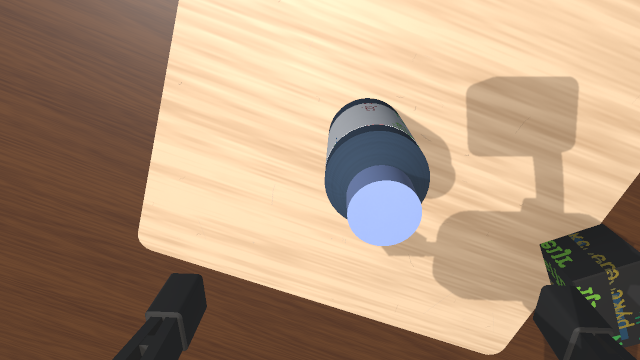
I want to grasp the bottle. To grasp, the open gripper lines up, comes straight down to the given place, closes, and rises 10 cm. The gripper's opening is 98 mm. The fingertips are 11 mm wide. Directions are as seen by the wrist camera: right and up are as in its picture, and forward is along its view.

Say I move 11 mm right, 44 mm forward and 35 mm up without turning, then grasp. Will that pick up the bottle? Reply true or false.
true

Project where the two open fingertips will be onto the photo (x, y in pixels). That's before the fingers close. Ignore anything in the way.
[263, 175] and [500, 180]

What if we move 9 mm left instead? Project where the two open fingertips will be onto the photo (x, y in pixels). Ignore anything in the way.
[175, 291] and [505, 302]

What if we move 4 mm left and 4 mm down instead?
[190, 305] and [521, 317]

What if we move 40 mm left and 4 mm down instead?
[74, 305] and [400, 317]
